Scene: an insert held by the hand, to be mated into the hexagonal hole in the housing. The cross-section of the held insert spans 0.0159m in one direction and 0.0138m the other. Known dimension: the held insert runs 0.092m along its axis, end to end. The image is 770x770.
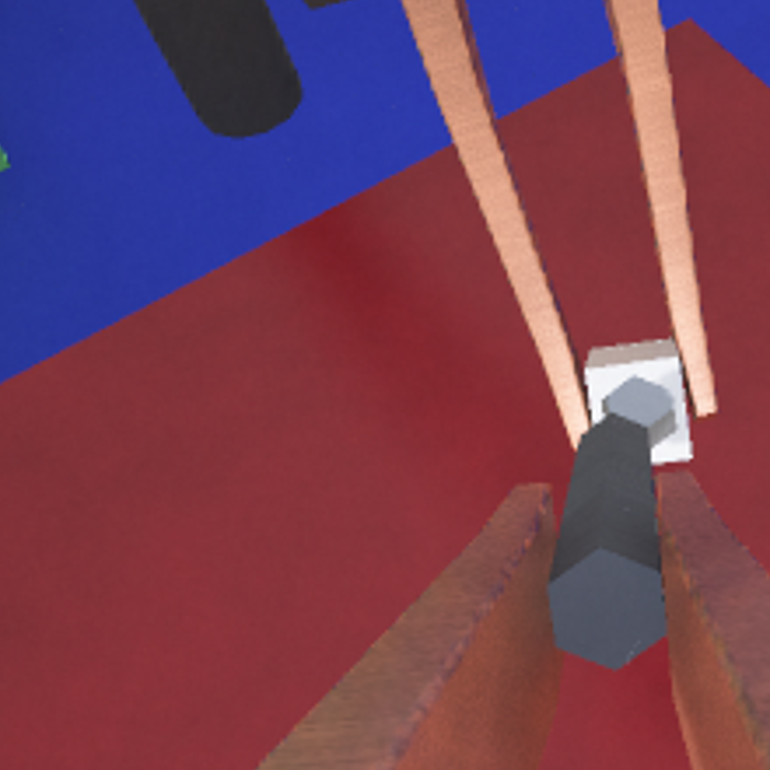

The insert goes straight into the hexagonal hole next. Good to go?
Not yet. Move the insert 4.7 mm right and 3.3 mm up in the image. Then guide it straight in.

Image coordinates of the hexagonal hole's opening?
[639, 415]

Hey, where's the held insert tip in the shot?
[616, 450]

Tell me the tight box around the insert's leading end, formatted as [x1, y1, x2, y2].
[580, 413, 651, 486]

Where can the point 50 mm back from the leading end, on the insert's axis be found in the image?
[612, 516]

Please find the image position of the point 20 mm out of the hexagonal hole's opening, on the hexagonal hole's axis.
[639, 435]

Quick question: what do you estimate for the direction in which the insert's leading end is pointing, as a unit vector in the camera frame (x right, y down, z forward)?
[-0.03, -0.20, 0.98]

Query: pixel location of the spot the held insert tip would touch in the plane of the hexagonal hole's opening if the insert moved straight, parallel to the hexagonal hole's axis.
[618, 429]
